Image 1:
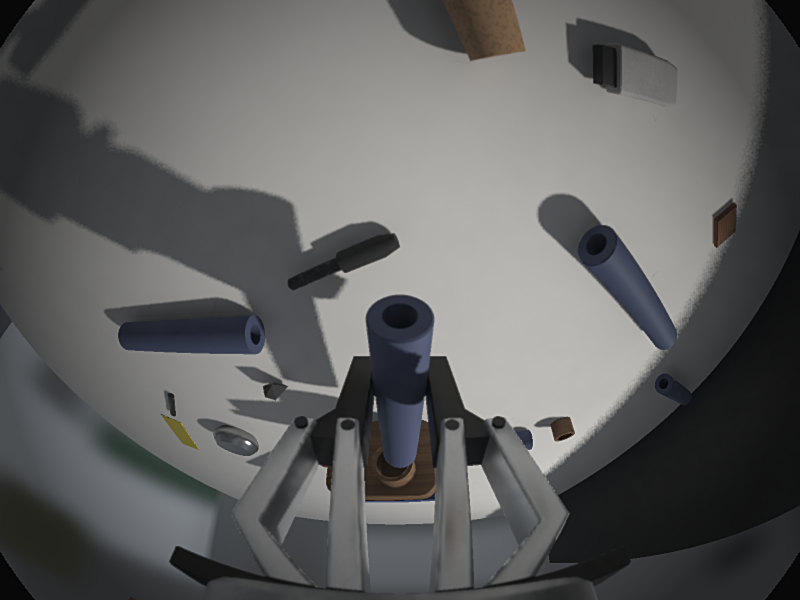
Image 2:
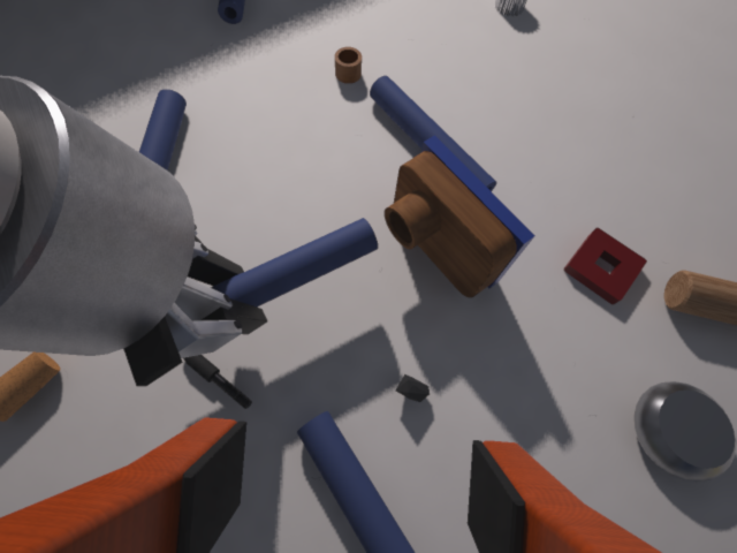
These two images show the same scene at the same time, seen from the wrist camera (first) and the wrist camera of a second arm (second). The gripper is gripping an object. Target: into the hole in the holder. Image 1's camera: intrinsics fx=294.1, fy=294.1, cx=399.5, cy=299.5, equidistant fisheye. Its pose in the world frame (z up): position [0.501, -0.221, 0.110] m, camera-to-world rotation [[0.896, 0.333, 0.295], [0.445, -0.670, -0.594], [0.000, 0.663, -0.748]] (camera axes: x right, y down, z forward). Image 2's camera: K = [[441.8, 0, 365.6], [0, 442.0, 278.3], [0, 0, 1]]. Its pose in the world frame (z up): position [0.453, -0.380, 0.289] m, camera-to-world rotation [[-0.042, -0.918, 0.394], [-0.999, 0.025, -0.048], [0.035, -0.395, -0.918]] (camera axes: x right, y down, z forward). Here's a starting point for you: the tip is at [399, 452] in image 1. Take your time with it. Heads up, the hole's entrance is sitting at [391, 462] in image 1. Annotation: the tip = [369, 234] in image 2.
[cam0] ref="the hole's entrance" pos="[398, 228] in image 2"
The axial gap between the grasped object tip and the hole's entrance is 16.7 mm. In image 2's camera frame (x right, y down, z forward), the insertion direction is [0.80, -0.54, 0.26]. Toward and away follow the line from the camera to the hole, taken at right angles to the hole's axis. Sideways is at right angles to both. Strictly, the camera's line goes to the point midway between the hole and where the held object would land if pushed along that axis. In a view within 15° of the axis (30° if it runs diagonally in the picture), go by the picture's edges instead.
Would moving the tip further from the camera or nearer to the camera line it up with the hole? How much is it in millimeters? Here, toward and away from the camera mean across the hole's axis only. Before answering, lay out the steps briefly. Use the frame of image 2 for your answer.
Image 2: tip at [369, 234], hole at [398, 228]
Image 1: tip at [399, 452], hole at [391, 462]
Let g be the gap along the axis, d the offset away from image 2's camera, and s the offset downward in image 2
s ≈ -7.2 mm
In image 2 it looks 17.1 mm out along the axis: 0.92 g + 0.38 d + 0.01 s = 17.1
In image 1 it looks 8.1 mm across the axis (right is positive): 0.78 d - 0.63 s = 8.1
Solving: g = 16.8 mm, d = 4.6 mm
Answer: 4.6 mm nearer

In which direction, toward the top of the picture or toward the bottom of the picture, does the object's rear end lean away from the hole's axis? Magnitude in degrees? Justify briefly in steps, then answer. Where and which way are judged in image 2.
Tip at [369, 234]
50 mm back along its center line: [297, 267]
If it were straight, that would be at [303, 276]
The difference has a component of 11.0 px toward the top of the picture
At about 1.66 px/mm, that's 11.0 / 1.66 = 6.6 mm
Its rear end leans asin(6.6 / 50) = 8° that way, so its tip points toward the bottom of the picture
Answer: 8° up

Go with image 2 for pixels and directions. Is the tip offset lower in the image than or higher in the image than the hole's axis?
higher

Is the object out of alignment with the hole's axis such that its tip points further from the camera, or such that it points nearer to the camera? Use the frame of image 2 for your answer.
nearer
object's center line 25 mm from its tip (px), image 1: [399, 439]
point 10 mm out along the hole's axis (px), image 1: [389, 458]
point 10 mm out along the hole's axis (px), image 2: [386, 236]
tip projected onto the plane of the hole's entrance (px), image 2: [390, 220]
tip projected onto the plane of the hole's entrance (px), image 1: [403, 459]
